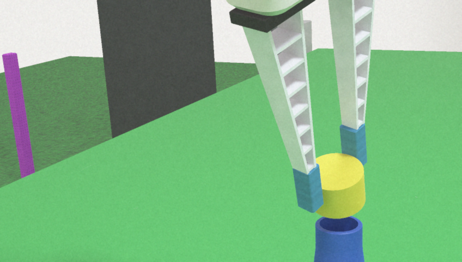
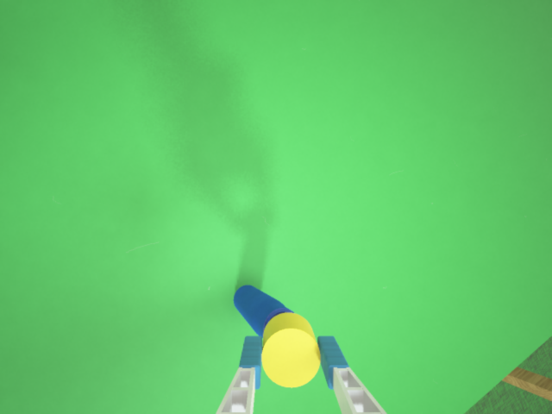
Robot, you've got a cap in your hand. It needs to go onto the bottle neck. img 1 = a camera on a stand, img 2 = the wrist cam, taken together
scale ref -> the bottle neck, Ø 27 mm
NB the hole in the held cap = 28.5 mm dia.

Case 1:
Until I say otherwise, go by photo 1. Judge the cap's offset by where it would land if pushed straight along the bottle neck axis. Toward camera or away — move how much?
1.8 mm away from the camera.

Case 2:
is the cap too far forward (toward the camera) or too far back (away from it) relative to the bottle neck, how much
too far forward, 1.8 mm

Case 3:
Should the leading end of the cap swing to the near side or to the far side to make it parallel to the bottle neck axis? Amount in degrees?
20° to the near side

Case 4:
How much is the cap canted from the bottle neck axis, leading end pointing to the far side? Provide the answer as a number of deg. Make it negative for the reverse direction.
20

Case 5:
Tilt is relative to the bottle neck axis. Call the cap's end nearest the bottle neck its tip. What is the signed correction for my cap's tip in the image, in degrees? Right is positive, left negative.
-4°

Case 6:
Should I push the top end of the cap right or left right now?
Right

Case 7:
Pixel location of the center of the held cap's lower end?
(337, 199)

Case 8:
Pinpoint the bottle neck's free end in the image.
(338, 223)

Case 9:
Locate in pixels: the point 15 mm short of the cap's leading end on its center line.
(335, 179)

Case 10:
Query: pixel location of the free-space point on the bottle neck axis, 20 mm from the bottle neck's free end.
(338, 191)

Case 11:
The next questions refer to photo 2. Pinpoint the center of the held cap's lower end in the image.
(288, 337)

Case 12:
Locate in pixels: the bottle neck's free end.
(282, 328)

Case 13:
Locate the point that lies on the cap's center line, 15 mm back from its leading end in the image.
(290, 351)

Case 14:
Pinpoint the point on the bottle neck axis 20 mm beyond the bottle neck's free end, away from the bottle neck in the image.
(293, 338)

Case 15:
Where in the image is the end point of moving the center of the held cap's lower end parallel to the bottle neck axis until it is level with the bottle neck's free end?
(279, 329)

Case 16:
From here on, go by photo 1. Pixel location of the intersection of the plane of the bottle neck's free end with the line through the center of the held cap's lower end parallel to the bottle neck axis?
(337, 224)
